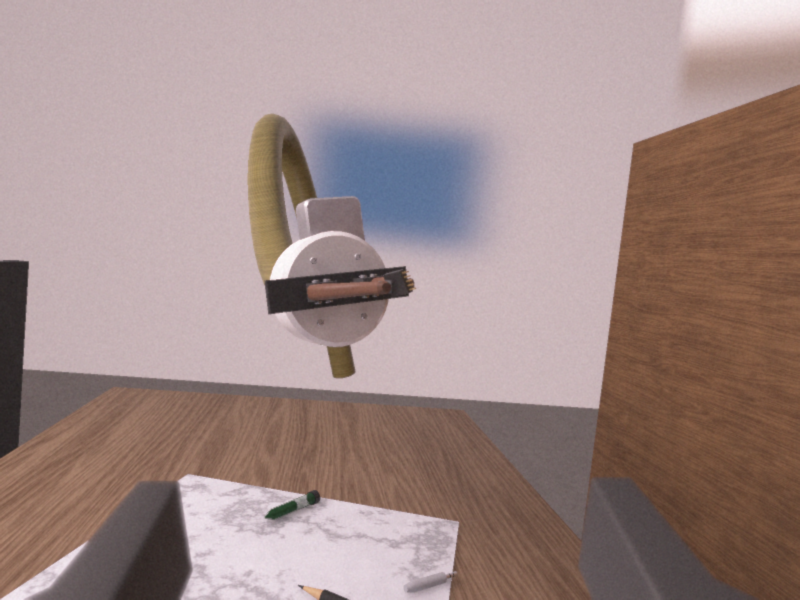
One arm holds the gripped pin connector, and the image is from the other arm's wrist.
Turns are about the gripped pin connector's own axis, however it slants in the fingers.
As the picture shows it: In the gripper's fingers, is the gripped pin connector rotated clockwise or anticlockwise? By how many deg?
anticlockwise, 18.3°
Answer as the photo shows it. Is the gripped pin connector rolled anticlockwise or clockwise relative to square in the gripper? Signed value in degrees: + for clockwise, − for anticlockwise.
-18.3
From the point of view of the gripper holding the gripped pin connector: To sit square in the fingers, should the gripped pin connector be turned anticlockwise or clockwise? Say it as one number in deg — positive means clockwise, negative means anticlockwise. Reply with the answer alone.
-18.3
